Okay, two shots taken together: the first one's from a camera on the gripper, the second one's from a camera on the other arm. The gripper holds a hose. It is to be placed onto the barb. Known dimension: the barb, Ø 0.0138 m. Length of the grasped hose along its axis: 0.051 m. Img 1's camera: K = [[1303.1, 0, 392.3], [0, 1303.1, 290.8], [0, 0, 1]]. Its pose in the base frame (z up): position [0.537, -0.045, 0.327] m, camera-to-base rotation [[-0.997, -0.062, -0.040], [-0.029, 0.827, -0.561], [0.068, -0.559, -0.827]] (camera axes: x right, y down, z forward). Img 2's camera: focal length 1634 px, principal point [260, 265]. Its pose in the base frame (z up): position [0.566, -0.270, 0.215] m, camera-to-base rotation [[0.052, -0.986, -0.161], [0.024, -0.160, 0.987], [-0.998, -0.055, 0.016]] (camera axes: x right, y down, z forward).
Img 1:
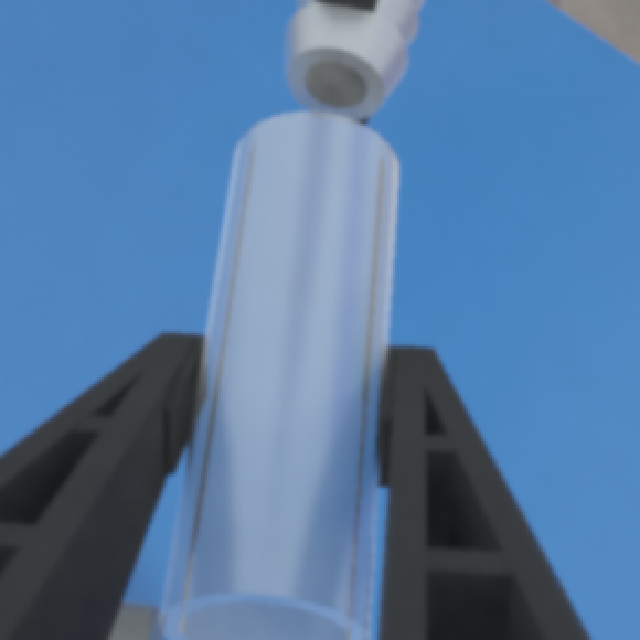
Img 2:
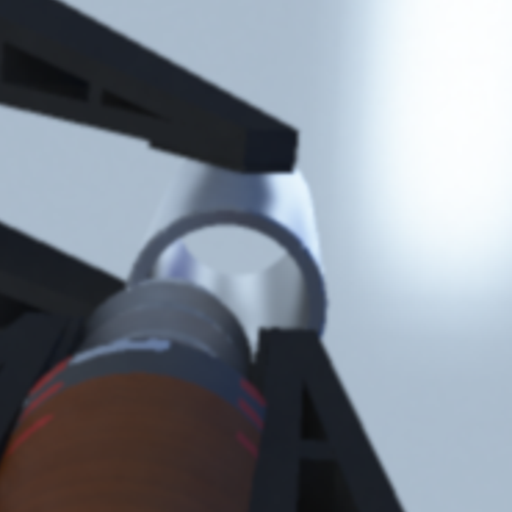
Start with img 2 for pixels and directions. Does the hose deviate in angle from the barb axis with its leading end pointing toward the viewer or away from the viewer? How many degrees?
8° toward
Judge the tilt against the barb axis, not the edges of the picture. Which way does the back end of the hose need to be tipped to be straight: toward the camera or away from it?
The back end needs to be tipped toward the camera.
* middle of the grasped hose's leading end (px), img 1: [316, 166]
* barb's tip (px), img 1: [335, 85]
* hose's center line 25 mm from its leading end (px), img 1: [294, 366]
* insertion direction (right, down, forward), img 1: [0.19, -0.79, 0.58]
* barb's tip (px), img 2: [169, 340]
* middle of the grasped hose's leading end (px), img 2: [225, 307]
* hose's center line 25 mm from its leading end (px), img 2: [232, 255]
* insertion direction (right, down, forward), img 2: [-0.01, 0.32, -0.95]
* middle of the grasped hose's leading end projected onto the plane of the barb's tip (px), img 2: [222, 341]
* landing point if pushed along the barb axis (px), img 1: [333, 112]
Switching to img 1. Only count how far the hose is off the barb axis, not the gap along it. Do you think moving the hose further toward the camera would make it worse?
No
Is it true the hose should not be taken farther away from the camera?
Yes
